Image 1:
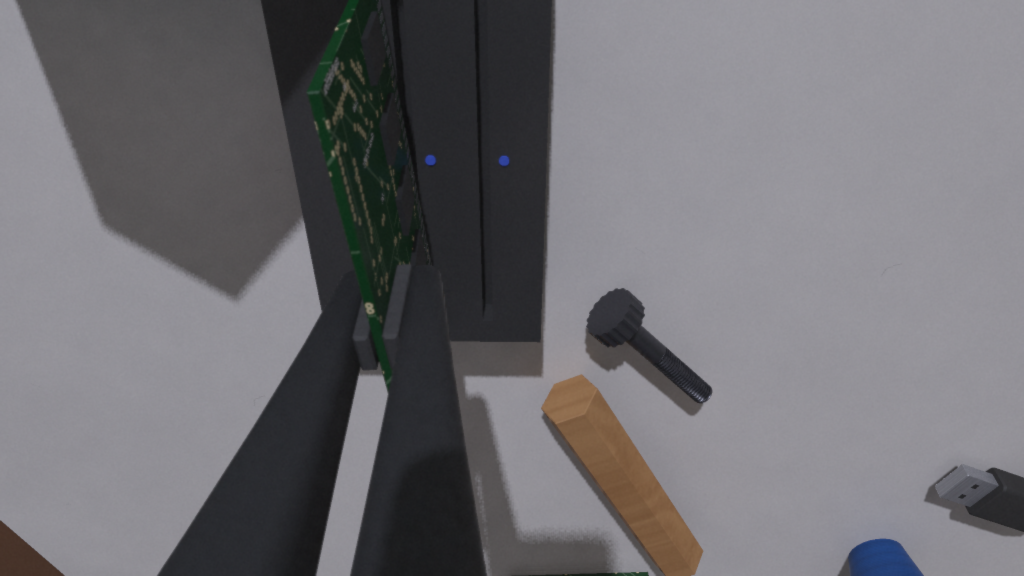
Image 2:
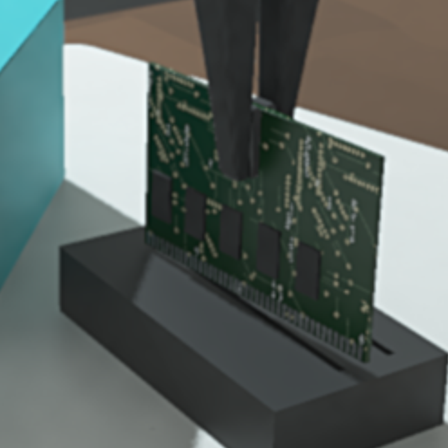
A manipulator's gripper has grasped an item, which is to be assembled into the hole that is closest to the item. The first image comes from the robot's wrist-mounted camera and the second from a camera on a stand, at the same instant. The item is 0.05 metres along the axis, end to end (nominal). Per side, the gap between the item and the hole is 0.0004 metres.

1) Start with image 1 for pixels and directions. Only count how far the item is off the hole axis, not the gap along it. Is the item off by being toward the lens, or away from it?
Away from the lens, 4.1 mm.
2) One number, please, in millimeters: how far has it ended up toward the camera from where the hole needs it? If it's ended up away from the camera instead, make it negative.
-4.1 mm
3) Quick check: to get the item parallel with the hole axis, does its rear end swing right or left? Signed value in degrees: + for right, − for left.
-1
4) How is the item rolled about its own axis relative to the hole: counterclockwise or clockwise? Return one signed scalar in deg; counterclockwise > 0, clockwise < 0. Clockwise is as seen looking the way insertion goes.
5
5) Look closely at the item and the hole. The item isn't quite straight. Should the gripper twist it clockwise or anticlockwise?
clockwise
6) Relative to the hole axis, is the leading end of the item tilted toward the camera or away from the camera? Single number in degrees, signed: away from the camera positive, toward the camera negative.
1
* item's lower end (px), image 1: x=412, y=182
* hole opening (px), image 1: x=410, y=159
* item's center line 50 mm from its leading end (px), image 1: x=382, y=353
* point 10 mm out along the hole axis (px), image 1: x=404, y=186
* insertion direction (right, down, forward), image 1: [0.01, -0.63, 0.78]
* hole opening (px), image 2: x=237, y=298
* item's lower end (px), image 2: x=248, y=298
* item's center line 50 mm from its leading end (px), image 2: x=256, y=105
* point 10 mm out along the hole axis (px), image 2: x=239, y=262
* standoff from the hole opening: 1.8 mm
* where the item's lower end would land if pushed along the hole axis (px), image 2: x=247, y=305
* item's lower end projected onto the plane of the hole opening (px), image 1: x=413, y=178
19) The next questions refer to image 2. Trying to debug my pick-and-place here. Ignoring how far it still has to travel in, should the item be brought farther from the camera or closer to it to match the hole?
Farther
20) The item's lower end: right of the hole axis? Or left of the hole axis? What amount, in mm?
right, 2.6 mm
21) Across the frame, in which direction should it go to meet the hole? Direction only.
left
